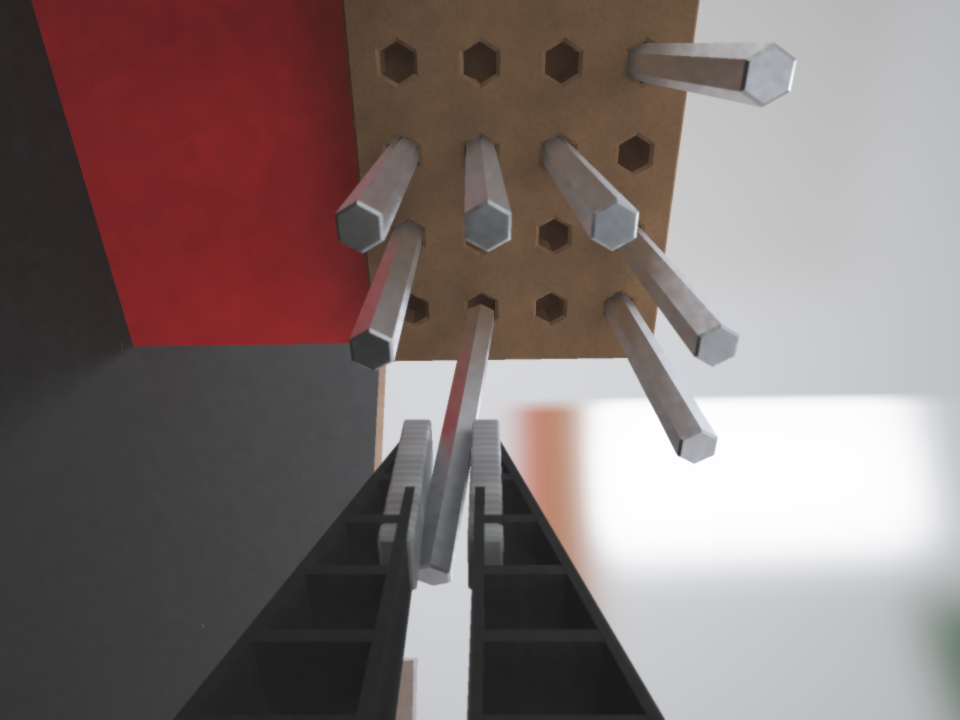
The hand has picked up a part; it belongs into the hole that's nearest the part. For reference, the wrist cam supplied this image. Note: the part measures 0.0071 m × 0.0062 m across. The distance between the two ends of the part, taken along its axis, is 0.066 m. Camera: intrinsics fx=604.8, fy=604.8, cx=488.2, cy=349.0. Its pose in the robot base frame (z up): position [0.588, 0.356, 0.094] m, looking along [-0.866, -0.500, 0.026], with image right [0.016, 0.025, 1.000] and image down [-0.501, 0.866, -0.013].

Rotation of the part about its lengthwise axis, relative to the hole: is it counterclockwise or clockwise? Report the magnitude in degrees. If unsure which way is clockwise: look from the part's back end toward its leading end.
0 deg
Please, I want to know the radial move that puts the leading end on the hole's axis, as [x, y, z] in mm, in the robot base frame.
[0.1, -0.1, 0.0]
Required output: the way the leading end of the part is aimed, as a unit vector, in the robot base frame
[-0.29, -0.95, 0.14]
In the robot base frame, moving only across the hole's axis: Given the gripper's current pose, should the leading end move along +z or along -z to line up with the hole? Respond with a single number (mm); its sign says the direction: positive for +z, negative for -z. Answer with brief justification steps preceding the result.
Move right ≈ 0.0 mm, along [0.03, -0.02, 1.00]
Move to the far side ≈ -0.2 mm, along [-0.84, 0.55, 0.04]
z: 0.0 × 1.0 + -0.2 × 0.04 = 0.0 mm
Final answer: 0.0
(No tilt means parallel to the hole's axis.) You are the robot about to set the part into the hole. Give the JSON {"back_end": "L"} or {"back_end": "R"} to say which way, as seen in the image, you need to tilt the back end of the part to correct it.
{"back_end": "R"}
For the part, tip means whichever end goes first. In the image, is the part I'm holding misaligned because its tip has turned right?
Yes
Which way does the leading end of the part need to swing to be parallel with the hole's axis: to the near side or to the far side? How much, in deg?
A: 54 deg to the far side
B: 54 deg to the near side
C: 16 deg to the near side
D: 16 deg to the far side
D
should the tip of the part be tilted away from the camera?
yes
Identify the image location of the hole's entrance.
(481, 309)
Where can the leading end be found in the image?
(481, 314)
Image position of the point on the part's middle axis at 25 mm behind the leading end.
(466, 390)
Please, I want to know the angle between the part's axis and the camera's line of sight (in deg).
40
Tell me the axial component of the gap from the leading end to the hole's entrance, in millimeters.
2.5
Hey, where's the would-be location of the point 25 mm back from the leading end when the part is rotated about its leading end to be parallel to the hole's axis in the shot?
(483, 363)
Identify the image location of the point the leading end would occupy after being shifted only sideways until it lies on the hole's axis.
(481, 313)
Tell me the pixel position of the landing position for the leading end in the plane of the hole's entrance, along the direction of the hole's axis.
(481, 310)
